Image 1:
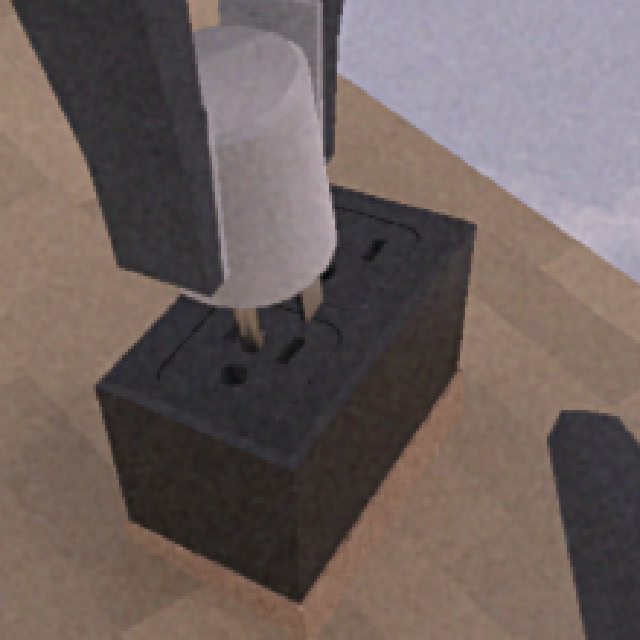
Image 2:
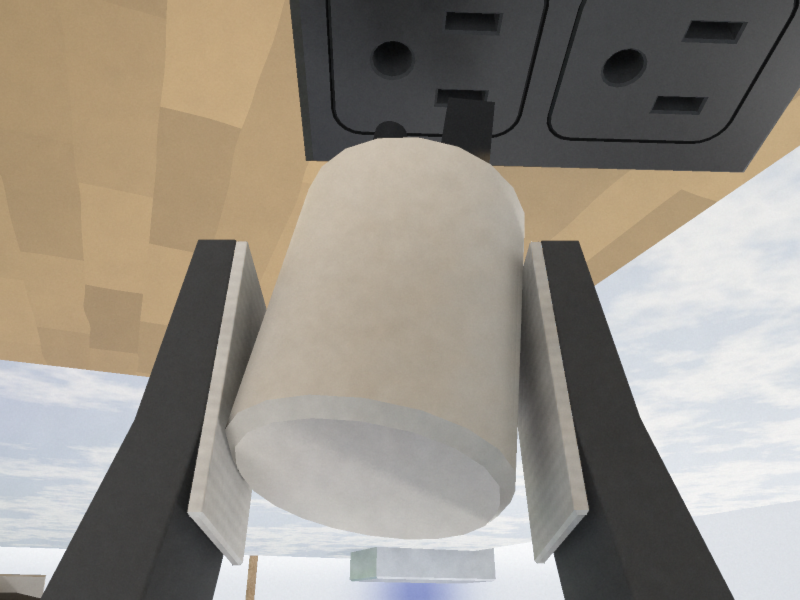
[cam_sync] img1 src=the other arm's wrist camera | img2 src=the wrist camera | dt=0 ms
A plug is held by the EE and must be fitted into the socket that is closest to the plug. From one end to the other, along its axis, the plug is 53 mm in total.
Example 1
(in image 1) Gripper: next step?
Swing the plug's tail end 7° to the right and 6° further from the camera, pivoting on its tip. Move the plug 4.2 mm to the left and 2.9 mm further from the camera. Then slide it straight in.
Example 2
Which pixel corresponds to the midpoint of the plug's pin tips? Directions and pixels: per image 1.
(269, 322)
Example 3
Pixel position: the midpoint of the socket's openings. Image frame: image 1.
(249, 355)
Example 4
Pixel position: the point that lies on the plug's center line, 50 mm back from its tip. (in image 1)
(210, 99)
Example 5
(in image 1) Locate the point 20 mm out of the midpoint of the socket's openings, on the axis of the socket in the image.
(243, 275)
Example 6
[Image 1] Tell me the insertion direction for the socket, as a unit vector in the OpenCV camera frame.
[0.13, 0.65, 0.75]
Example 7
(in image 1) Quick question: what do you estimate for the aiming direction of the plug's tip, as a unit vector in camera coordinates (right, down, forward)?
[0.25, 0.56, 0.79]
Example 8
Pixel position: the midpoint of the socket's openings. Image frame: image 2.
(432, 61)
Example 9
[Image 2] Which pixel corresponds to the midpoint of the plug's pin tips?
(431, 136)
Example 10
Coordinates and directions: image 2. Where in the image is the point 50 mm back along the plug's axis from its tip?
(372, 455)
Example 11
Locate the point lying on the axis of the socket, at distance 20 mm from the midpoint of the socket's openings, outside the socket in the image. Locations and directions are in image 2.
(437, 154)
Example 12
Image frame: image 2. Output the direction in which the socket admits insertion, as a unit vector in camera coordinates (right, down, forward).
[-0.01, -0.82, 0.57]
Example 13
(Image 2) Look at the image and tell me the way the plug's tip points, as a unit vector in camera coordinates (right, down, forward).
[0.15, -0.78, 0.61]
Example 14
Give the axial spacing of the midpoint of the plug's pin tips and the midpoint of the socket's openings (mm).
10.7 mm
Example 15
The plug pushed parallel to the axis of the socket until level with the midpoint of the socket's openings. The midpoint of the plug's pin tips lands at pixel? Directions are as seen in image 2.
(429, 90)
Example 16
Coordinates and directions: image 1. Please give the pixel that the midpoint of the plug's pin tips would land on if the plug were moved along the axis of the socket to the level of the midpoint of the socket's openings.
(271, 363)
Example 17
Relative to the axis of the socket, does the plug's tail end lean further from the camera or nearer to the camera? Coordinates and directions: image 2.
nearer
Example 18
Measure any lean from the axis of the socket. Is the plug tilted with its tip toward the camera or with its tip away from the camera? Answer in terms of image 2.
It's tilted 4° with its tip away from the camera.
